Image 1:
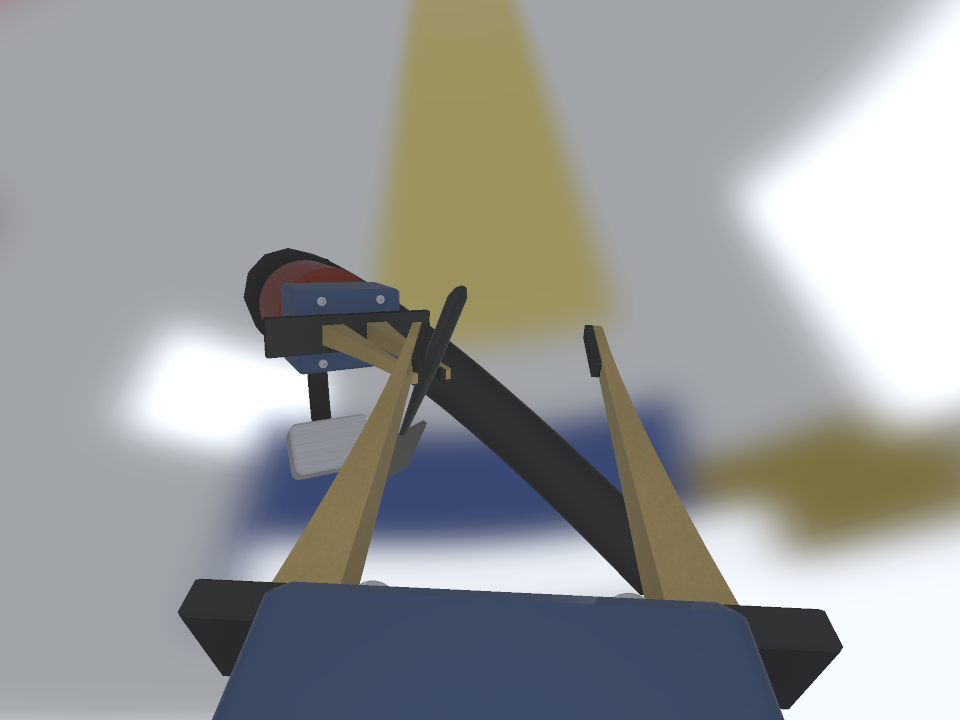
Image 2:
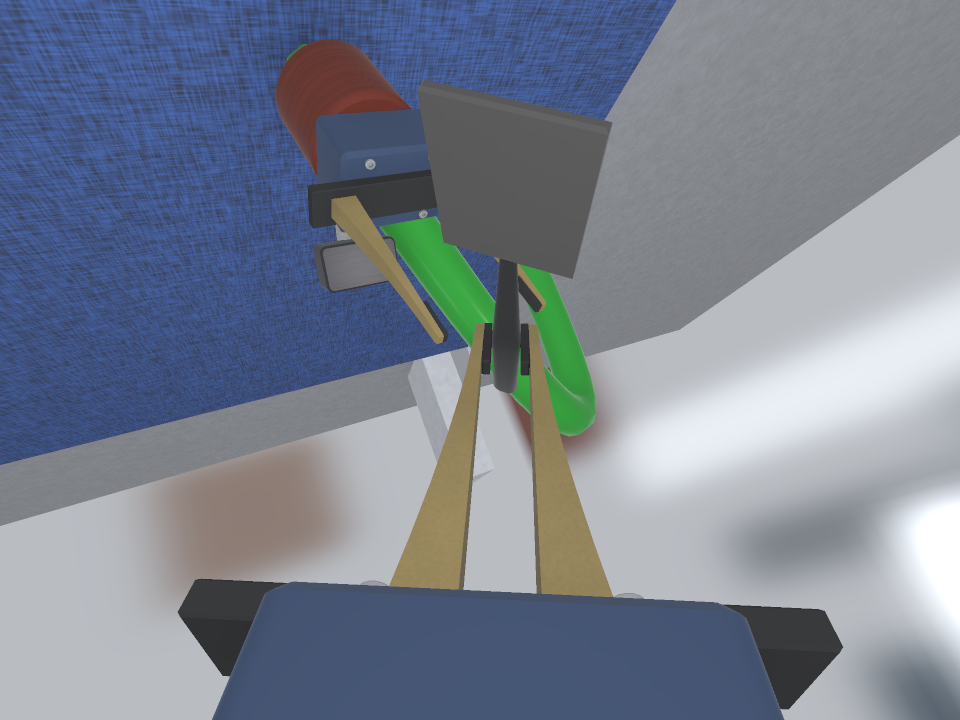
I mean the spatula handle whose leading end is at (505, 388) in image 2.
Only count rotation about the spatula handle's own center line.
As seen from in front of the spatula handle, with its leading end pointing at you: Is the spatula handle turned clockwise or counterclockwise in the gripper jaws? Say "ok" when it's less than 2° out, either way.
counterclockwise
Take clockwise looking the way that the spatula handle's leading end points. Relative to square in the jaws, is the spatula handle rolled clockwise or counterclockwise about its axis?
clockwise
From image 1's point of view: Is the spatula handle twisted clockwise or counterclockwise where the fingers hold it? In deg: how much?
counterclockwise, 17.5°
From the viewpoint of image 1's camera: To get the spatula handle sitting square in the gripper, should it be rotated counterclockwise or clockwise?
clockwise
